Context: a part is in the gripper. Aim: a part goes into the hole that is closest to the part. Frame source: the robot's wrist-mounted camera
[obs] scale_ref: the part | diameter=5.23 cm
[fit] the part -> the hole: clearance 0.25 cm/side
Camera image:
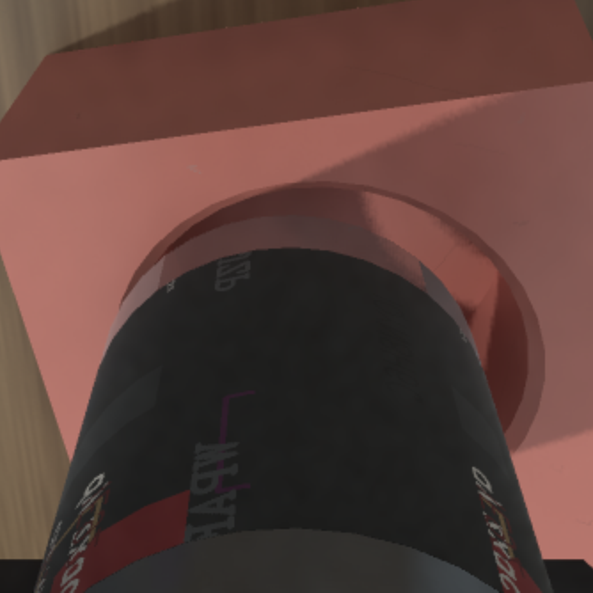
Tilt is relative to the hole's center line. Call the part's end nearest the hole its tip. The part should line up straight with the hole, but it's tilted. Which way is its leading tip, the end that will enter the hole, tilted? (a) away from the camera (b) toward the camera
a

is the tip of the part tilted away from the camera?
yes

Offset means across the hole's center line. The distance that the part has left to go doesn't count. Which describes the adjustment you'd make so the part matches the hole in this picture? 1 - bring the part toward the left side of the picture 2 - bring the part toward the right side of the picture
2

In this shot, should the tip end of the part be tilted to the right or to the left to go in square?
It should be tilted to the right.

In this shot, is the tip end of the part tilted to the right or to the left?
It's tilted to the left.
